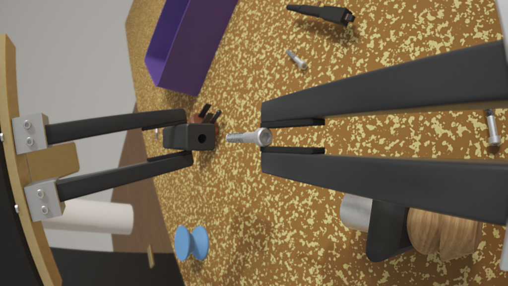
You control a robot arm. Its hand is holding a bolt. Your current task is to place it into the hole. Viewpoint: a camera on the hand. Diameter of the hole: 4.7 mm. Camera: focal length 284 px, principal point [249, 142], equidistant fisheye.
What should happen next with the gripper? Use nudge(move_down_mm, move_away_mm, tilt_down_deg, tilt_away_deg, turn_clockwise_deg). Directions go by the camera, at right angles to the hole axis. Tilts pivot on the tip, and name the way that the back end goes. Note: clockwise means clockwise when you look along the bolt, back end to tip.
nudge(0.0, 0.0, 0, 0, 0)
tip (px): [230, 138]
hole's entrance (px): [202, 138]
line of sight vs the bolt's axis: 28°
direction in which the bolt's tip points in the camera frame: [-0.52, 0.00, 0.85]
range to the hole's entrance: 14.1 cm
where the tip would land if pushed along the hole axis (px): [202, 138]
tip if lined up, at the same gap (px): [230, 138]
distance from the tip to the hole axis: 0 mm
